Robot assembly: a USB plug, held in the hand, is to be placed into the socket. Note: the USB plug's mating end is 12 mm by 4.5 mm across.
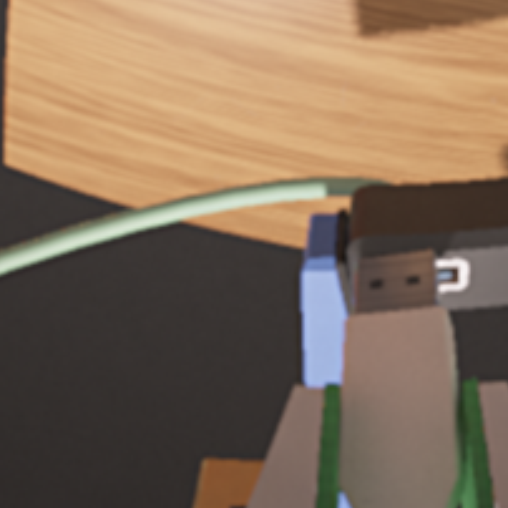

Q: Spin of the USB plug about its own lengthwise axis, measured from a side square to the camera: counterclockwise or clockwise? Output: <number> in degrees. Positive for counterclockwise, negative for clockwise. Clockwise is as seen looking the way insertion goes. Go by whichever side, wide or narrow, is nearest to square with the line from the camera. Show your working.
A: Across its tip, its midline runs from [357, 265] to [436, 257]
Square to the camera, that would run from [357, 262] to [436, 260]
So it's rolled about 9° counterclockwise
So: 9
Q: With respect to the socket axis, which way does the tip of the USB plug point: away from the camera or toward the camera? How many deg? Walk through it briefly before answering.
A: If it were straight, the USB plug would be seen about 45° from end-on
It's seen about 53° from end-on
Its tail end leans 53 - 45 = 8° away from the camera, so its tip points toward the camera
So: Toward, 8°
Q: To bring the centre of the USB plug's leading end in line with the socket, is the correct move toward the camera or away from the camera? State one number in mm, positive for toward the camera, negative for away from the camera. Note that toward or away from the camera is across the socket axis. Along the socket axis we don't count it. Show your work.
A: Tip at [396, 261], socket at [420, 277]
Gap along the axis ≈ 0.6 mm
Pushed straight in, it lands at [396, 259]
Its miss has a component of 18.9 px toward the camera
Scale that way ≈ 4.17 px/mm
Offset = 18.9 / 4.17 = 4.5 mm
So: -4.5
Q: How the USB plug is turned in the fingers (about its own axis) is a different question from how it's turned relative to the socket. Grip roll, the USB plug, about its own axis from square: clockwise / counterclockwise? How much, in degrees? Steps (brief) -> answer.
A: Across its tip, its midline runs from [357, 265] to [436, 257]
Square in the fingers, that would run from [356, 261] to [436, 261]
So it's rolled about 11° counterclockwise
So: Counterclockwise, 11°
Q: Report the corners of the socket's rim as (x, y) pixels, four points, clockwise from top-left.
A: [379, 268], [460, 264], [460, 284], [380, 288]
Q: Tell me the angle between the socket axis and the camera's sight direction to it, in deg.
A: 46°
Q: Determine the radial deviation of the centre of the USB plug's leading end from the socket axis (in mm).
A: 5.7 mm
